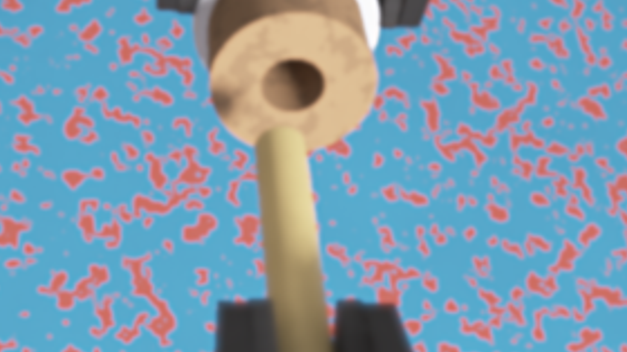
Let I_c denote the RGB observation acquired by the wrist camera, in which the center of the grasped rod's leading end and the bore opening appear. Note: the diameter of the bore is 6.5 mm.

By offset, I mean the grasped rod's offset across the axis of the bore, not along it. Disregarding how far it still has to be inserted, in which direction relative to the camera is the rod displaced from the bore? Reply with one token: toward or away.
toward
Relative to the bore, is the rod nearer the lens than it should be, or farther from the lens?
Nearer
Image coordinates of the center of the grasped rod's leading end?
(279, 144)
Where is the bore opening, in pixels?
(293, 85)
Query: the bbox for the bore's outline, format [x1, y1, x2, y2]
[260, 57, 325, 112]
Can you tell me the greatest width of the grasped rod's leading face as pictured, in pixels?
51 px
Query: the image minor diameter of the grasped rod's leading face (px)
41 px
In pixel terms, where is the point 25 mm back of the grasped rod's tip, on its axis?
(300, 334)
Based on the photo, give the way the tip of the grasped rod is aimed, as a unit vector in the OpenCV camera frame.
[0.01, -0.57, 0.82]
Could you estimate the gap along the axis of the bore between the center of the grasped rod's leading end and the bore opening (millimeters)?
12 mm
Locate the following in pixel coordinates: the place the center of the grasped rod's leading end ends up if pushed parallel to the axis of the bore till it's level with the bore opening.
(271, 74)
